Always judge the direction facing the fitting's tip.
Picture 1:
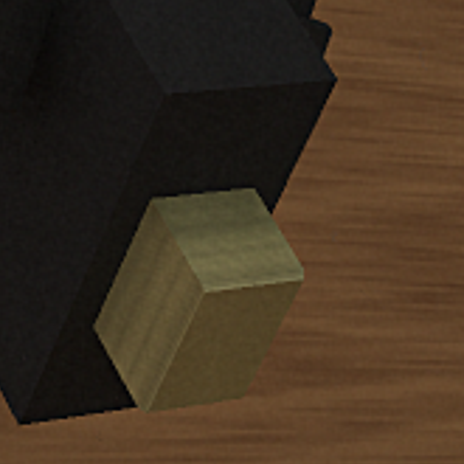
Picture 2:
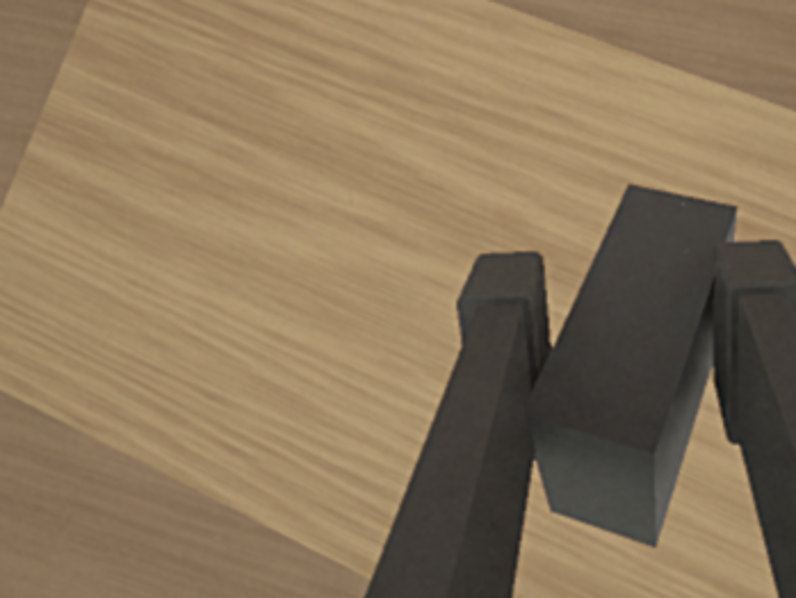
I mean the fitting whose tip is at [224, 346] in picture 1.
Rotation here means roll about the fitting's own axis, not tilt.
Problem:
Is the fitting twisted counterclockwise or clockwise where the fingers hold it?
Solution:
Counterclockwise
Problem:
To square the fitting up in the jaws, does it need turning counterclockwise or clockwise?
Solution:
Clockwise
